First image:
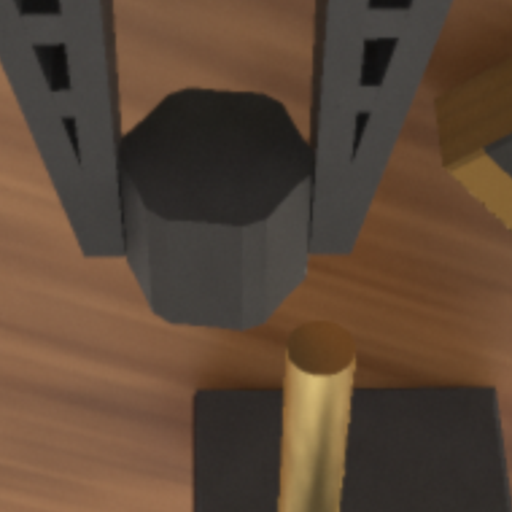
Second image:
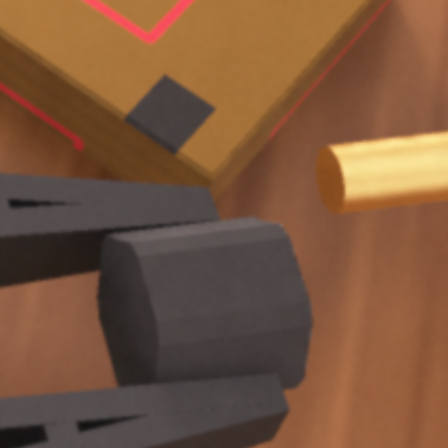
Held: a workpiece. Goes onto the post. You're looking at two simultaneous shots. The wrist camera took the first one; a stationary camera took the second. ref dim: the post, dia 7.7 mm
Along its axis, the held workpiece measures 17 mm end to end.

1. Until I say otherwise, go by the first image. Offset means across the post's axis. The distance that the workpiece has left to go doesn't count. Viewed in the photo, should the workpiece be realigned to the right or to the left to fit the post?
Right
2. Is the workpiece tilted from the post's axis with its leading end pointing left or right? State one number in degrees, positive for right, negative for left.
0.0
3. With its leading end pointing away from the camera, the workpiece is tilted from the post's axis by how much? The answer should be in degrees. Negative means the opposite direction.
0.0
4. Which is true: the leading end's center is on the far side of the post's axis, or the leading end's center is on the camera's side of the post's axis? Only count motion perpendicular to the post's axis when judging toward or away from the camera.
Far side
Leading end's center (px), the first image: (217, 262)
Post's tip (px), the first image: (320, 347)
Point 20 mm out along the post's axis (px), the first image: (329, 232)
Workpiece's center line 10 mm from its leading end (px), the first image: (216, 202)
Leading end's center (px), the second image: (276, 300)
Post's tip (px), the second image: (330, 180)
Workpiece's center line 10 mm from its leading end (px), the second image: (190, 312)
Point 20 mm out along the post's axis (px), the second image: (160, 201)
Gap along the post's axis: 8.8 mm
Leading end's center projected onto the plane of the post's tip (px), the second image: (351, 291)
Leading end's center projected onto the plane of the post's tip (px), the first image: (217, 310)
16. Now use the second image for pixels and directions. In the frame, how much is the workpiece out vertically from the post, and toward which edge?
12.5 mm, toward the bottom edge
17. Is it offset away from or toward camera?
Toward
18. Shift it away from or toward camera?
Away
